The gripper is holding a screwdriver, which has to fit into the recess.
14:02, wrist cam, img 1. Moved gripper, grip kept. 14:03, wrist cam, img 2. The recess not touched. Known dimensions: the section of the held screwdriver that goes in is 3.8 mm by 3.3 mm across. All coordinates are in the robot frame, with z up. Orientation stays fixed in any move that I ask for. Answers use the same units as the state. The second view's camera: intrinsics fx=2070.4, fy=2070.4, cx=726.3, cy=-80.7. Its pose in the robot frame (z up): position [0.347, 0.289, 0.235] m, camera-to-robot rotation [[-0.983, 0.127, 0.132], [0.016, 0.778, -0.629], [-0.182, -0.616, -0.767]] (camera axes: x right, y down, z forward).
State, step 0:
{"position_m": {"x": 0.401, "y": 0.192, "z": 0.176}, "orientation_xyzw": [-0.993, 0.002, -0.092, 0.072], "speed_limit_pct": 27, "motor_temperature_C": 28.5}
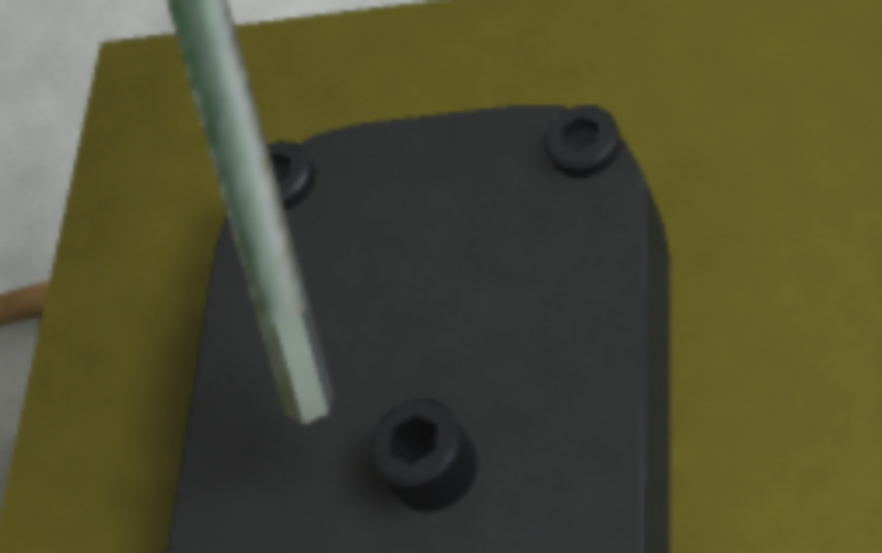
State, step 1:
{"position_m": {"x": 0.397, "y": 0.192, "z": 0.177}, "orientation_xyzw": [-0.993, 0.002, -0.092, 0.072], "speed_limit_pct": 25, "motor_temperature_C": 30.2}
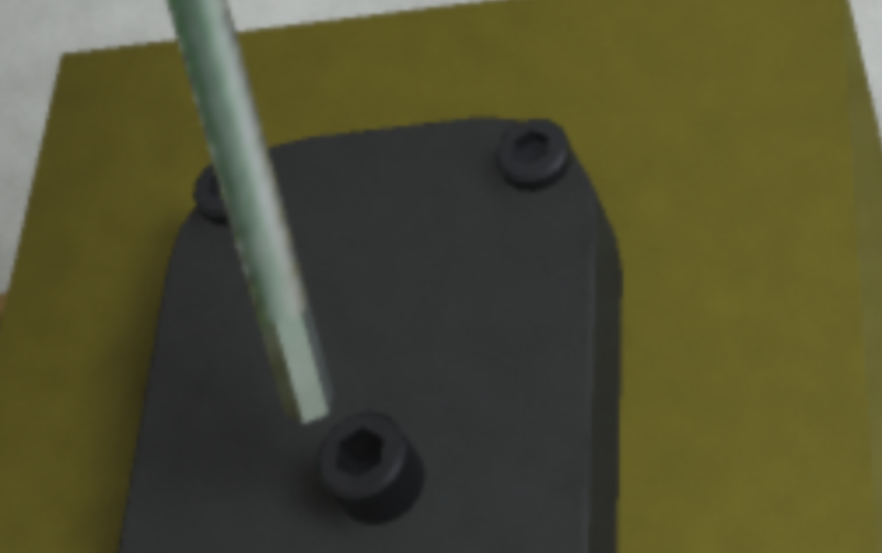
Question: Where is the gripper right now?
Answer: {"x": 0.397, "y": 0.192, "z": 0.177}
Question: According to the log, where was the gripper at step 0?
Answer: {"x": 0.401, "y": 0.192, "z": 0.176}
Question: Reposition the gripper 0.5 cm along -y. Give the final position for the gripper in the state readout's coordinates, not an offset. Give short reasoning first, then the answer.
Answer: Now at {"x": 0.397, "y": 0.192, "z": 0.177}
Move by {"x": 0.000, "y": -0.005, "z": 0.000}
x: 0.397 + 0.000 = 0.397
y: 0.192 - 0.005 = 0.187
z: 0.177 + 0.000 = 0.177
Answer: {"x": 0.397, "y": 0.187, "z": 0.177}
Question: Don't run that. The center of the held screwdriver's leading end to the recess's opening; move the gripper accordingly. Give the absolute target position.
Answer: {"x": 0.396, "y": 0.192, "z": 0.169}
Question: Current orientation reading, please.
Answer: [-0.993, 0.002, -0.092, 0.072]
